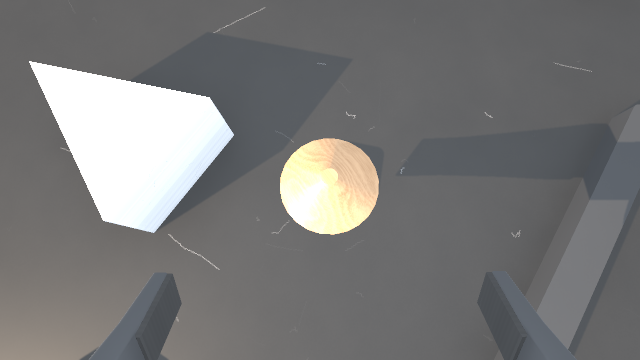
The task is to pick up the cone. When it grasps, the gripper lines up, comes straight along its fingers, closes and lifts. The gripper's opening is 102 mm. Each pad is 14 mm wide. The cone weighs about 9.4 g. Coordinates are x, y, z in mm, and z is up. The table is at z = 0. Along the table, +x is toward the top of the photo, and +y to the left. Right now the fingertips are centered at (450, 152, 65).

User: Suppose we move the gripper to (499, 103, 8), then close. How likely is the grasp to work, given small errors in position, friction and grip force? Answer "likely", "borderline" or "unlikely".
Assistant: unlikely

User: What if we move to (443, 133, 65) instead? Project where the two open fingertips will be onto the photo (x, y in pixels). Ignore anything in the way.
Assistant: (233, 310) and (542, 309)

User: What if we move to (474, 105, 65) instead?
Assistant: (316, 216) and (606, 214)

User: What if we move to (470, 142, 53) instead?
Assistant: (220, 232) and (486, 231)
